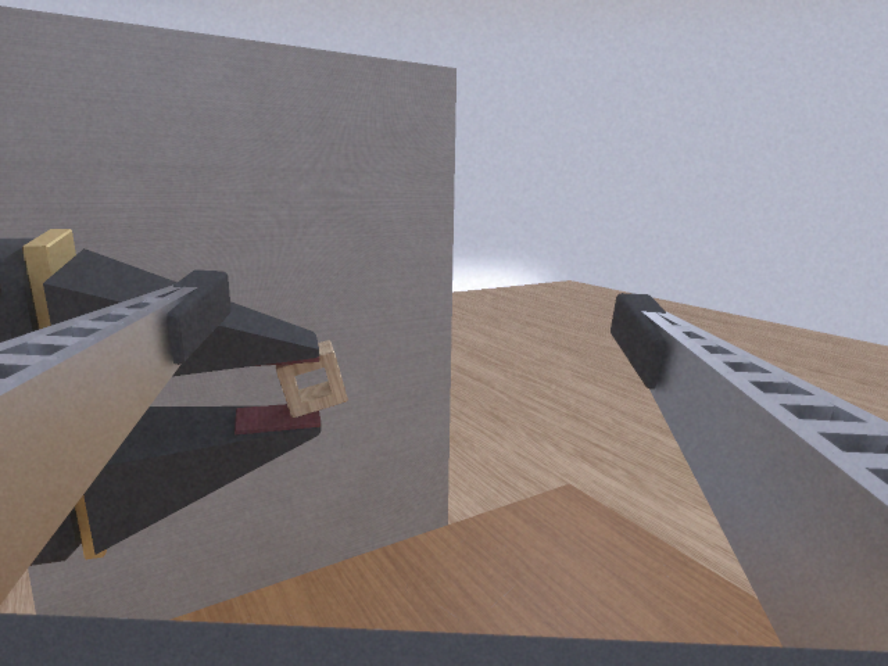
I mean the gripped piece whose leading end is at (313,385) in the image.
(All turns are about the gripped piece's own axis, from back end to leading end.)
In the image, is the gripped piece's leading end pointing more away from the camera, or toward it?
toward

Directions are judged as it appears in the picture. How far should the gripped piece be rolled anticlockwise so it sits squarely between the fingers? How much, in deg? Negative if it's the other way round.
-14

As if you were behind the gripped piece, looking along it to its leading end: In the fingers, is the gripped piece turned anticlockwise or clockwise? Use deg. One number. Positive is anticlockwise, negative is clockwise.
-14

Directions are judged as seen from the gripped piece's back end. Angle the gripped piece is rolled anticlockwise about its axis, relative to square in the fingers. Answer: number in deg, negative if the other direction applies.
-14

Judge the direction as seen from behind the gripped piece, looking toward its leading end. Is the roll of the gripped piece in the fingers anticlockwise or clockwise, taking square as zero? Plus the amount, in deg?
14 degrees clockwise
